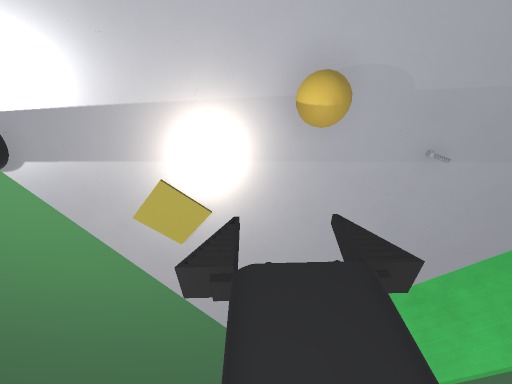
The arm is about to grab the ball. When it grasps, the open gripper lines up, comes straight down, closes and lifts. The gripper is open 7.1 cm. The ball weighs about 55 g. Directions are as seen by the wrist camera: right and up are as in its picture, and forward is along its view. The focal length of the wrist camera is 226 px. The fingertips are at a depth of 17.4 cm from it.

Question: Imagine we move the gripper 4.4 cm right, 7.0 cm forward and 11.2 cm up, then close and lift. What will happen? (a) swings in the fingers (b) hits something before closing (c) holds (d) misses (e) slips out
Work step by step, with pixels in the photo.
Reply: Open fingertips: (285, 109) and (351, 107)
Their height above the table: 2.3 cm
Way in: clear.
The fingers overlap it by 3.2 cm from their tips.
Width at the pads: 5.4 cm
Once gripped, the pads press on it about 10° from head-on.
Weight: about 55 g
Center of mass: (323, 99), 1.0 cm horizontally from the middle of where it's gripped
The pads can hold that.
Answer: c

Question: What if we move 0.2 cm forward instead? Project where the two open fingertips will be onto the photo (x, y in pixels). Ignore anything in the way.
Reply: (239, 220) and (330, 218)

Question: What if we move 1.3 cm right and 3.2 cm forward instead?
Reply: (256, 216) and (333, 214)

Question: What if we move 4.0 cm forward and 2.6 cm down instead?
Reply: (242, 242) and (317, 241)

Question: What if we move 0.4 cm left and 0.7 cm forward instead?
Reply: (234, 219) and (323, 217)

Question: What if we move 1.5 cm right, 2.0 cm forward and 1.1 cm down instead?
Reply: (258, 231) and (341, 229)

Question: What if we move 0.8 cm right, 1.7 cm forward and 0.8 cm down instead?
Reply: (250, 228) and (334, 226)

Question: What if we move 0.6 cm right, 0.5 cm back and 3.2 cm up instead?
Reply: (246, 178) and (341, 176)

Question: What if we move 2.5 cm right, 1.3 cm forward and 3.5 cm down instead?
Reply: (271, 261) and (356, 259)
